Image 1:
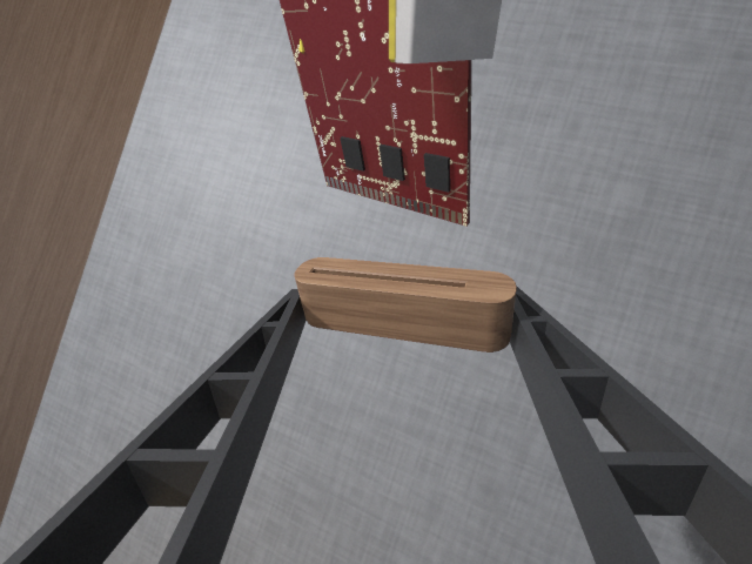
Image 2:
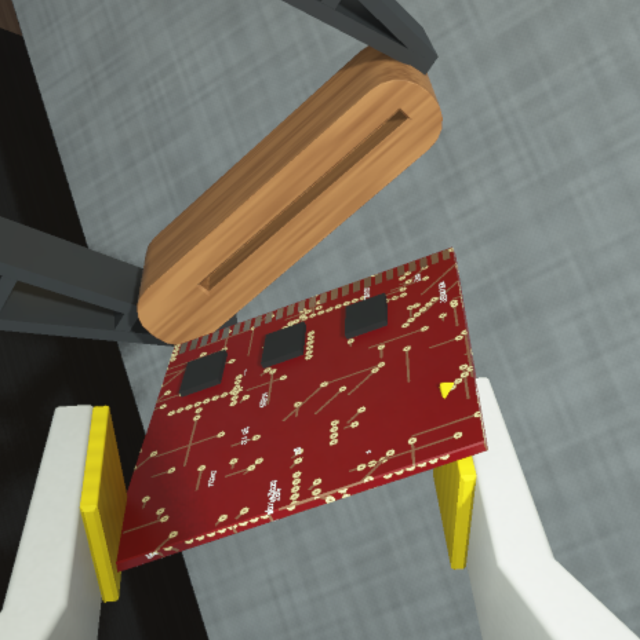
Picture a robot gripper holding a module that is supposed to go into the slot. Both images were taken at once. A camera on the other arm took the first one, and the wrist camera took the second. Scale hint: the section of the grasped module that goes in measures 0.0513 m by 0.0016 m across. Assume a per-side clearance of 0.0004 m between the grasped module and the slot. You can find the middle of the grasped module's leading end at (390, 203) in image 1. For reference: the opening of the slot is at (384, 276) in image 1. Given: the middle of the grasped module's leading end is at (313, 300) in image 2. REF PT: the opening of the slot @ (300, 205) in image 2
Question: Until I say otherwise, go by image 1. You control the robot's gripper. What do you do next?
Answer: Swing the module's rear end 2.6 degrees to the right and 7.5 degrees away from the viewer, pivoting on its leading end. Turn it 20.9 degrees anticlockwise, as seen from its rear end. Move the module 4.4 mm to the left and 3.5 mm toward the viewer. Then guide it straight in.
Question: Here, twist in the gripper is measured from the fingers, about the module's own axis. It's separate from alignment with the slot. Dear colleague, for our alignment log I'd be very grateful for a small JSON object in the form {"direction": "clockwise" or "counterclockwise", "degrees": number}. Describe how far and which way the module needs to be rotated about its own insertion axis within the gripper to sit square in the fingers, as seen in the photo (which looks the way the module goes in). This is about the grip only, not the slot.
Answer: {"direction": "clockwise", "degrees": 21.3}
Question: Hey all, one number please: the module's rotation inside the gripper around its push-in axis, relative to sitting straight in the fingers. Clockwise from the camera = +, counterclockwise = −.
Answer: -21.3°
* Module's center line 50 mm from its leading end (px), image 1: (362, 6)
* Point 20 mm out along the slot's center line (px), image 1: (377, 221)
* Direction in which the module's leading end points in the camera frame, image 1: [0.15, 0.72, 0.67]
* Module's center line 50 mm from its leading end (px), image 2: (294, 482)
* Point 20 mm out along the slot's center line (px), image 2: (305, 261)
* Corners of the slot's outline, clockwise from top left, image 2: (199, 285), (399, 111), (408, 119), (208, 292)
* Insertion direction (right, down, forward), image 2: [-0.13, -0.54, 0.83]
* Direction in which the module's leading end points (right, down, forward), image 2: [-0.04, -0.45, 0.89]
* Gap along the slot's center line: 24.0 mm
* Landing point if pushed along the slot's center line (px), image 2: (306, 230)
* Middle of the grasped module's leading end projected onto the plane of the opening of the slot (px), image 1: (396, 269)
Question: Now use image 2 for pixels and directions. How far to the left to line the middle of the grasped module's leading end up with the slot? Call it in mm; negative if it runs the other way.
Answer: 0.8
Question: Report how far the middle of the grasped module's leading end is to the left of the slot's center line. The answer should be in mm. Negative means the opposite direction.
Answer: -0.8
